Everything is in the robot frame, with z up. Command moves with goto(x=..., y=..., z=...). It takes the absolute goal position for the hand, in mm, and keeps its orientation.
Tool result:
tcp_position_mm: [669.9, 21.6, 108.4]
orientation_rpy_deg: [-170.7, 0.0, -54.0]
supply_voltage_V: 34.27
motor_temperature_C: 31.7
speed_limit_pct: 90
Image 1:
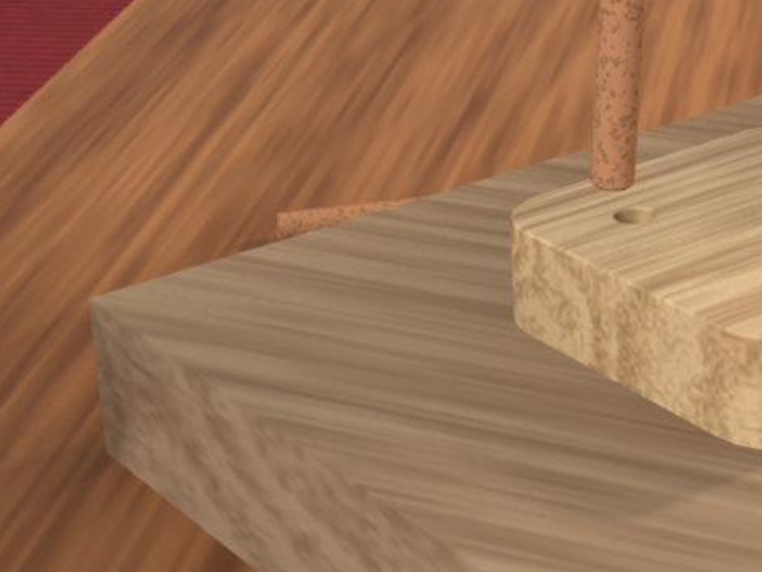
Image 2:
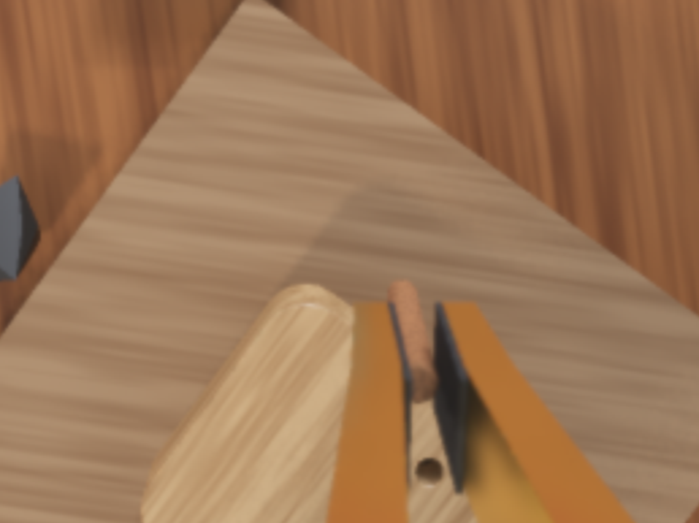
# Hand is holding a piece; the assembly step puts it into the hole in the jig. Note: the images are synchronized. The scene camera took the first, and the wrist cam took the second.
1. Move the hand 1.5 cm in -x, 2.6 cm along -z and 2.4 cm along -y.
goto(x=654.9, y=-2.4, z=82.4)
